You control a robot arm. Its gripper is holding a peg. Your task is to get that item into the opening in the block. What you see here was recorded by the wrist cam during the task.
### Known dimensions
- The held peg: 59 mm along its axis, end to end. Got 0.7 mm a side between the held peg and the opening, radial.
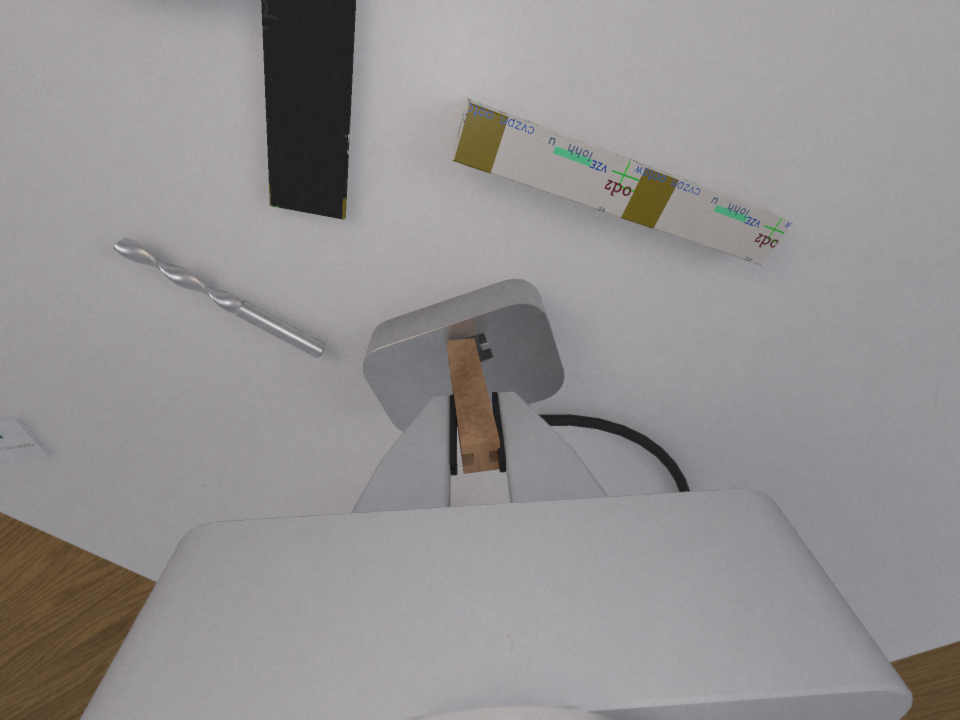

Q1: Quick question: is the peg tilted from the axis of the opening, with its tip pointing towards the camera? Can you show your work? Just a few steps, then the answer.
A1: Tip at (461, 351)
50 mm back along its center line: (477, 436)
If it were straight, that would be at (463, 441)
The difference has a component of 4.0 px towards the camera
At about 2.45 px/mm, that's 4.0 / 2.45 = 1.6 mm
Its back end leans asin(1.6 / 50) = 2° that way, so its tip points away from the camera
=> no

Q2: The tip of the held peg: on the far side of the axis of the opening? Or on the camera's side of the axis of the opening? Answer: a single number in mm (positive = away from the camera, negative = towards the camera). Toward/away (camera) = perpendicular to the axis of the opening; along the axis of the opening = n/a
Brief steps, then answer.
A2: Tip at (461, 351), opening at (473, 350)
Gap along the axis ≈ 2.2 mm
Pushed straight in, it lands at (461, 348)
Its miss has a component of 2.9 px towards the camera
Scale that way ≈ 2.13 px/mm
Offset = 2.9 / 2.13 = 1.4 mm
=> -1.4

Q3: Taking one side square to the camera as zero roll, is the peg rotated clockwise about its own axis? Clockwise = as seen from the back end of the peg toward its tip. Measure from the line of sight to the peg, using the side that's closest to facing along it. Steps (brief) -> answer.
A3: Across its tip, its midline runs from (447, 352) to (475, 350)
Square to the camera, that would run from (447, 354) to (474, 348)
So it's rolled about 6° clockwise
=> yes

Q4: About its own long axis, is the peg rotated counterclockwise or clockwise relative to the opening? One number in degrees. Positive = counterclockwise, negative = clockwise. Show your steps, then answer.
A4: Across its tip, its midline runs from (447, 352) to (475, 350)
Matched to the opening, that would run from (448, 356) to (474, 346)
So it's rolled about 17° clockwise
=> -17

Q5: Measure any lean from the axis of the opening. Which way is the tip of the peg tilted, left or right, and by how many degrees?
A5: Left, 5 degrees
